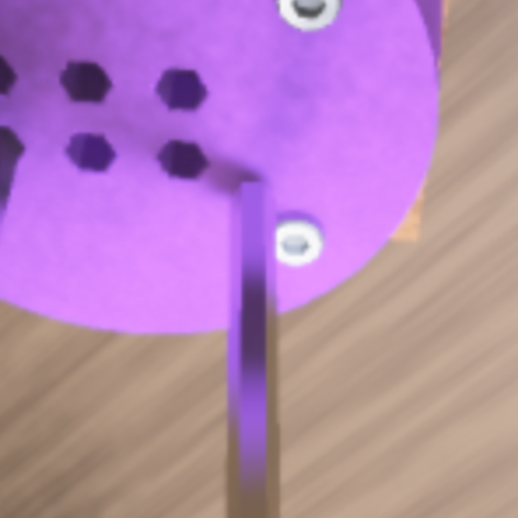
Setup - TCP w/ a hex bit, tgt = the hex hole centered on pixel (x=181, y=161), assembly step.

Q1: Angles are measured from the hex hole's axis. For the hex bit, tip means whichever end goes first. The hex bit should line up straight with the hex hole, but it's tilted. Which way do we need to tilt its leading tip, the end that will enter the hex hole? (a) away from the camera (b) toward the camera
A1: b
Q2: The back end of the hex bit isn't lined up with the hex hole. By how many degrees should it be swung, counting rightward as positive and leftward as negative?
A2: -5°
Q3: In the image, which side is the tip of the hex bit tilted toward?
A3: Left
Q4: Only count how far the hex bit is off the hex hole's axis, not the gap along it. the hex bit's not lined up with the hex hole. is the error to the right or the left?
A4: to the right
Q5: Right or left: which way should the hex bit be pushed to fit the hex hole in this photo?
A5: It should be pushed to the left.
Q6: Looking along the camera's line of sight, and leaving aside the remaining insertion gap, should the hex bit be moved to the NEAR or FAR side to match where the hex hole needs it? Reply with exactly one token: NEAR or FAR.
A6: NEAR
